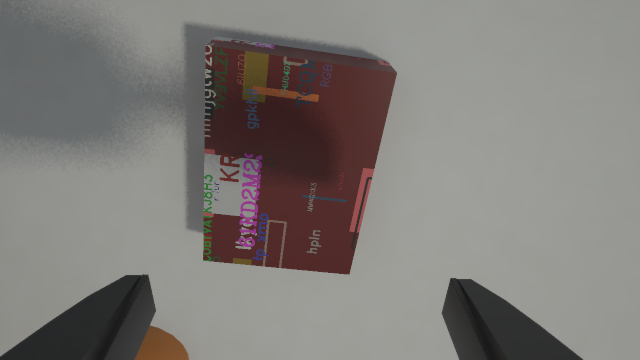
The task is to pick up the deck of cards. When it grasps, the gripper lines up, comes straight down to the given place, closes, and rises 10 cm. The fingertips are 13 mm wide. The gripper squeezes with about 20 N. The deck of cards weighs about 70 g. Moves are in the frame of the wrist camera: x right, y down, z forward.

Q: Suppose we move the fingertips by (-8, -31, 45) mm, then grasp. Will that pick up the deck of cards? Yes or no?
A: Yes

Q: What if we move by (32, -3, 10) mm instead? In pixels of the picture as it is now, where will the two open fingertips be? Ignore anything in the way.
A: (279, 270) and (544, 273)

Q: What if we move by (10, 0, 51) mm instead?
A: (234, 254) and (429, 257)
